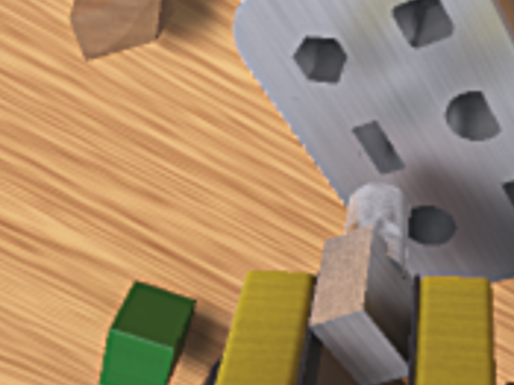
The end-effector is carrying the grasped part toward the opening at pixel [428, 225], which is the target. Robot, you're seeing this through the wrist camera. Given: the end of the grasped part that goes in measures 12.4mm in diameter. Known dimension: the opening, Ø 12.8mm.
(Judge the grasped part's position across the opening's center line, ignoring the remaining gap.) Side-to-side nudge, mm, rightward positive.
11.5 mm
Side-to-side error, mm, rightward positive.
-11.5 mm
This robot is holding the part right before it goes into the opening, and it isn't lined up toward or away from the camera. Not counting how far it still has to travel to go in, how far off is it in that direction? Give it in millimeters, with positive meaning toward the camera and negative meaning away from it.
+19.4 mm
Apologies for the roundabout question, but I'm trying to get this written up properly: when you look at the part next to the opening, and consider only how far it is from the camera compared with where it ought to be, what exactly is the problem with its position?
It's too close to the camera
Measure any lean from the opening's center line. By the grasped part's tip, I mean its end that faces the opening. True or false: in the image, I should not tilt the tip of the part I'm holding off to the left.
True
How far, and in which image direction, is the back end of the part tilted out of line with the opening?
5° to the right
